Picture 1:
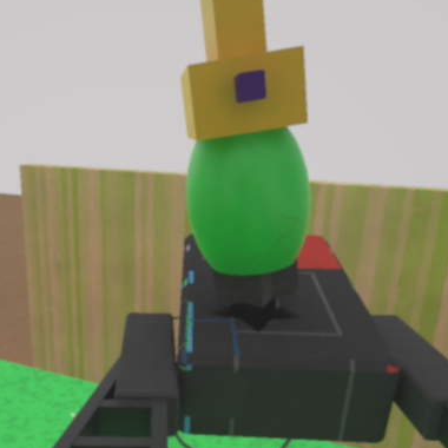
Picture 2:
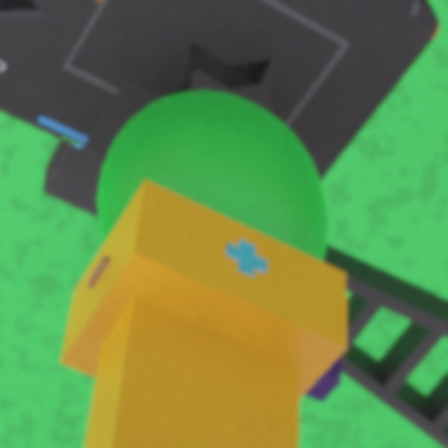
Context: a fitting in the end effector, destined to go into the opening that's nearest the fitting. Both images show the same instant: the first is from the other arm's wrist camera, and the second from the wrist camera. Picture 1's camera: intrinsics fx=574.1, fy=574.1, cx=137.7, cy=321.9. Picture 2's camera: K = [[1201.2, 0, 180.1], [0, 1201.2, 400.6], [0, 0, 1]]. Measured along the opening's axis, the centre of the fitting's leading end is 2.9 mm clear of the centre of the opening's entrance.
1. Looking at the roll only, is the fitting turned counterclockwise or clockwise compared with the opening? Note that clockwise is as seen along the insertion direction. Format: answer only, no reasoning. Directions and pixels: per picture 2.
counterclockwise
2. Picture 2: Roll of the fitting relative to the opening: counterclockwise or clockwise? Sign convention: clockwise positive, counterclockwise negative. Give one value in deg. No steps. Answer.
-5
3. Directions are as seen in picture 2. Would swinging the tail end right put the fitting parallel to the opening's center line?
yes
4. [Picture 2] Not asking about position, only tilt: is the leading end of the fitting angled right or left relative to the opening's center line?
right
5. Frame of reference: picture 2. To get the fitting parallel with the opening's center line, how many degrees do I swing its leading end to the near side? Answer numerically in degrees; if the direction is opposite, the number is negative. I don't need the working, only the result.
0
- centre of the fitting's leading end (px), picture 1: (255, 296)
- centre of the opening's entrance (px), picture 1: (254, 309)
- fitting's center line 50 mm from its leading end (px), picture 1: (229, 9)
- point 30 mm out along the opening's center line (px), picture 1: (268, 152)
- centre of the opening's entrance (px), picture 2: (218, 104)
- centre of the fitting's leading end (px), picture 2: (223, 116)
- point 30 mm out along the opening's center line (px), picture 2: (257, 247)
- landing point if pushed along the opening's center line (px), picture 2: (219, 104)
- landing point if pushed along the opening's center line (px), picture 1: (254, 309)
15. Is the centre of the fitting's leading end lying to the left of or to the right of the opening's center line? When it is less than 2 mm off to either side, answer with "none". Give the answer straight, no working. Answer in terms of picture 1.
none
